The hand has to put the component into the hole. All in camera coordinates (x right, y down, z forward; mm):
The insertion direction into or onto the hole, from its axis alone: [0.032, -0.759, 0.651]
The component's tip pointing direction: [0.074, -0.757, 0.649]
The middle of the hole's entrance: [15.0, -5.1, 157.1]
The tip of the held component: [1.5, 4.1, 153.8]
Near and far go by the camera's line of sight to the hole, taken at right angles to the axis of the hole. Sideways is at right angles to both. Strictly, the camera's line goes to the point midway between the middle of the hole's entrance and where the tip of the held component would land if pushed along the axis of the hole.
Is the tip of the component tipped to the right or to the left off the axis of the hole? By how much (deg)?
2° right
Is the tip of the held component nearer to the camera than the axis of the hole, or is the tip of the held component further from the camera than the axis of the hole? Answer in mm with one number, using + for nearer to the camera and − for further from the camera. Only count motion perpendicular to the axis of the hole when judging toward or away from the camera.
-2.9
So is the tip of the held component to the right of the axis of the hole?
no
